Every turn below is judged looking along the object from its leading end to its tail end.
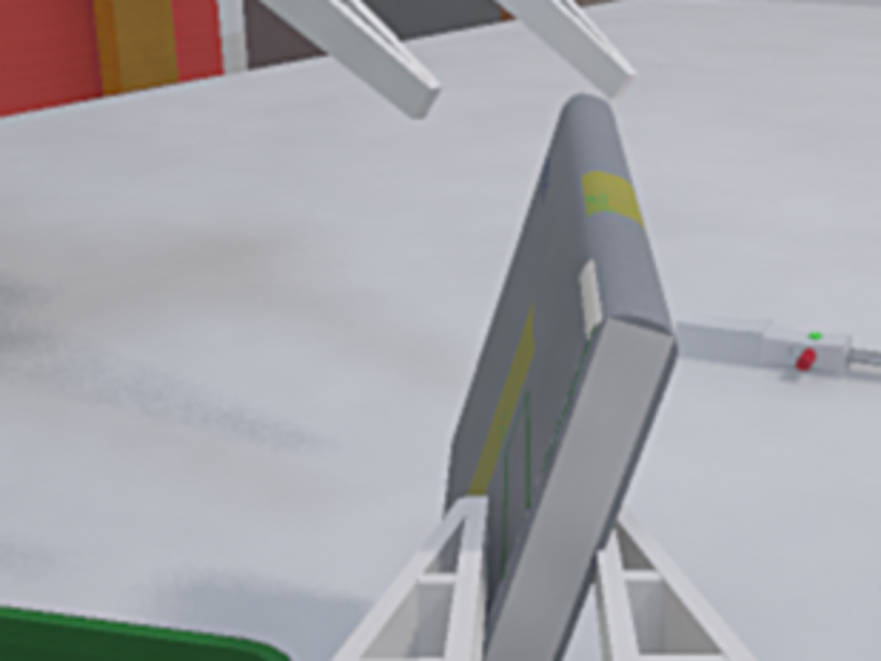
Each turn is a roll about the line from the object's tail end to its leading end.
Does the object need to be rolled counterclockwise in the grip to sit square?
no

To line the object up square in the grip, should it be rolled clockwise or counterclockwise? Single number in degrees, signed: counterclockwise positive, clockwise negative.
-18.7
